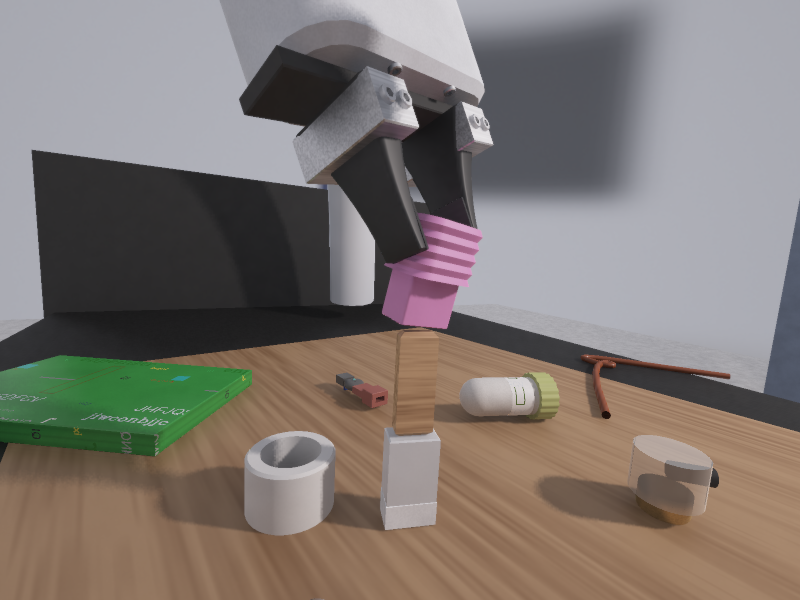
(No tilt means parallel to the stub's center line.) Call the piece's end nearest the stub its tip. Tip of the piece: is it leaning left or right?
Left.
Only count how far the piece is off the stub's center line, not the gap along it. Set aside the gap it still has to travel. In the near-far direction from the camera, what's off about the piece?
It's too far from the camera.
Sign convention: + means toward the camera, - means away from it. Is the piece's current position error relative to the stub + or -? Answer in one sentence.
The error is -.
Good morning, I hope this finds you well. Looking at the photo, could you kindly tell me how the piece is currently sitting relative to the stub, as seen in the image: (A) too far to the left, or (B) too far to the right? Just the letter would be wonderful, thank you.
A
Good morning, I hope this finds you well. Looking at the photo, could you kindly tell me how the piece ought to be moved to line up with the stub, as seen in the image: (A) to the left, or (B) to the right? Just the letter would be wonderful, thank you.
B
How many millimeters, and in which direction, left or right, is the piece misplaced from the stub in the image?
2 mm, left
